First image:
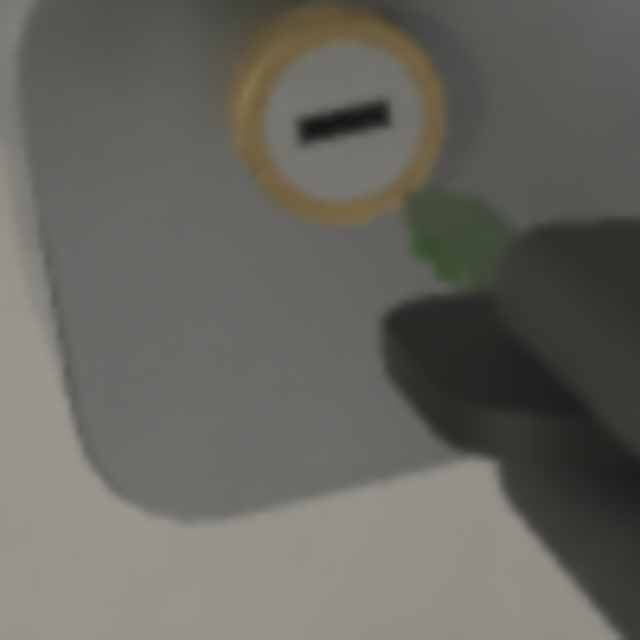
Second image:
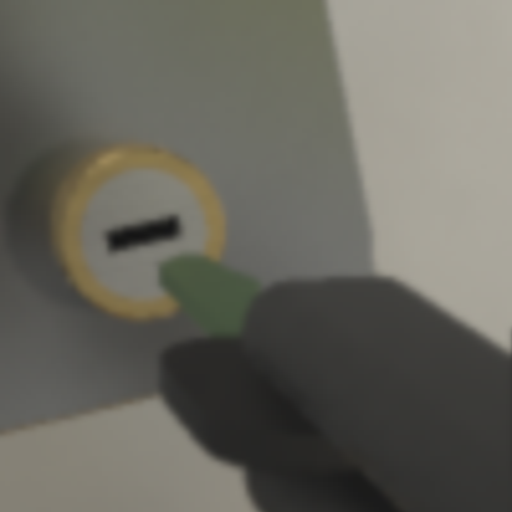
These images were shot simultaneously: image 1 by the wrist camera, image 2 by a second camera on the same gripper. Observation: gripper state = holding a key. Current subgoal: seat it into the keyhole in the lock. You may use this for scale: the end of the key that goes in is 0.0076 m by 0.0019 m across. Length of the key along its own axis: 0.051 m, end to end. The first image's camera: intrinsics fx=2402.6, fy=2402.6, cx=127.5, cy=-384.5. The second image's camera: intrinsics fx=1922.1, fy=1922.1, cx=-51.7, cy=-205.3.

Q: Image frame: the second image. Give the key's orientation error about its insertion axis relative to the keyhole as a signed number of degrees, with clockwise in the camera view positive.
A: 9.5°
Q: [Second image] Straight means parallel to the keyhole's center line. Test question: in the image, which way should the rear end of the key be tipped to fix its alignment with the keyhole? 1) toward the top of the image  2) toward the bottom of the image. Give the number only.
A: 1
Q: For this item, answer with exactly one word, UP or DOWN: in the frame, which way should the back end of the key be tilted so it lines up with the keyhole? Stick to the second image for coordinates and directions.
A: UP
